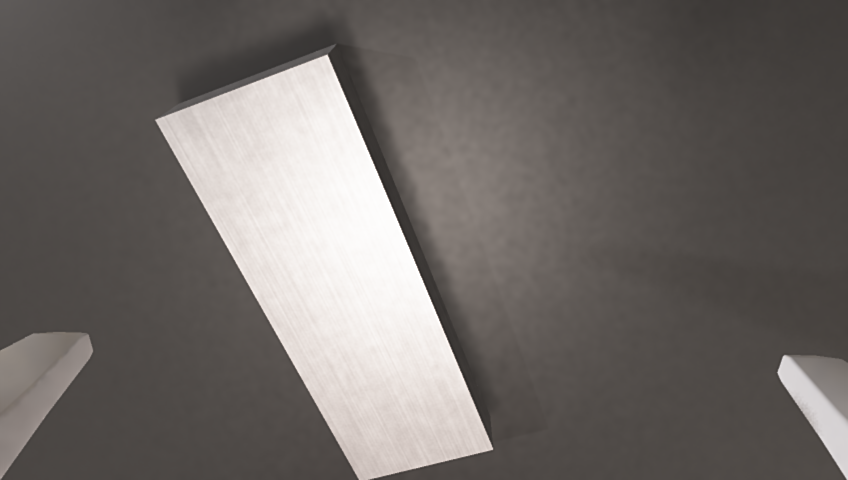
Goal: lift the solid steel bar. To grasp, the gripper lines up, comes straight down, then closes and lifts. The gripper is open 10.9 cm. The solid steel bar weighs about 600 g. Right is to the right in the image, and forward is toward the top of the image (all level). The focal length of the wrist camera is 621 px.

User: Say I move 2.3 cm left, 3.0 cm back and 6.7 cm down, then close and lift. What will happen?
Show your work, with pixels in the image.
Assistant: Open fingertips: (157, 284) and (549, 296)
Their height above the table: 0.6 cm
Way in: clear.
The fingers overlap it by 0.8 cm from their tips.
Width at the pads: 4.7 cm
Once gripped, the pads press on it about 20° from head-on.
Weight: about 600 g
Center of mass: (350, 292), 0.0 cm horizontally from the middle of where it's gripped
The pads can hold that.
Answer: It's held firmly, and lifts cleanly.
